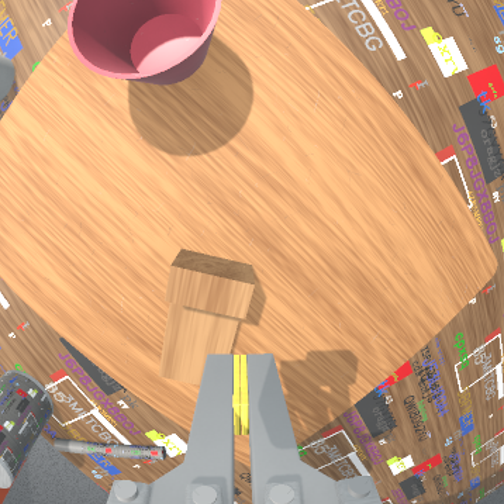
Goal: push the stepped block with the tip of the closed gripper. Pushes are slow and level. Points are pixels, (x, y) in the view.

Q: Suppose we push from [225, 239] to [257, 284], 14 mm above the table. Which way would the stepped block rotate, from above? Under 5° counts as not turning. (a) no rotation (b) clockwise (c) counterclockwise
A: b
